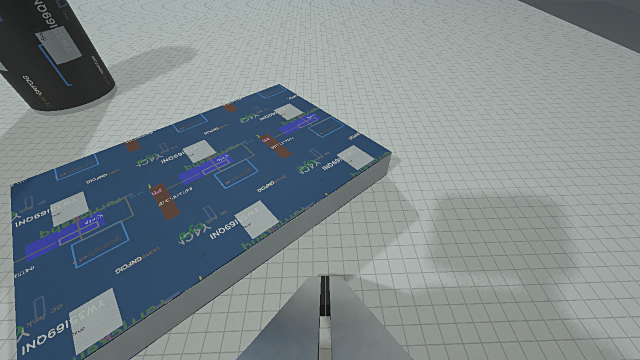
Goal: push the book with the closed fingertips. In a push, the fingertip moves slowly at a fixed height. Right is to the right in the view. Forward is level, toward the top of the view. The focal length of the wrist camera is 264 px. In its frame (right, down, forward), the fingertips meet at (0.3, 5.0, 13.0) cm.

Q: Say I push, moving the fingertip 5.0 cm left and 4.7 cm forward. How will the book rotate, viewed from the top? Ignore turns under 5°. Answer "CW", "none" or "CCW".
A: none

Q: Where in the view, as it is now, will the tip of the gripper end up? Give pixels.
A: (243, 207)

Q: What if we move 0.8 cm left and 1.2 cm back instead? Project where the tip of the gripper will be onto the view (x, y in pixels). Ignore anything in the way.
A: (308, 307)

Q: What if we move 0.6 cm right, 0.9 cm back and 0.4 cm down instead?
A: (337, 302)

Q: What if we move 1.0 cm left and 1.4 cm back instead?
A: (302, 311)

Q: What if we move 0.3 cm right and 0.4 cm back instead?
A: (331, 288)
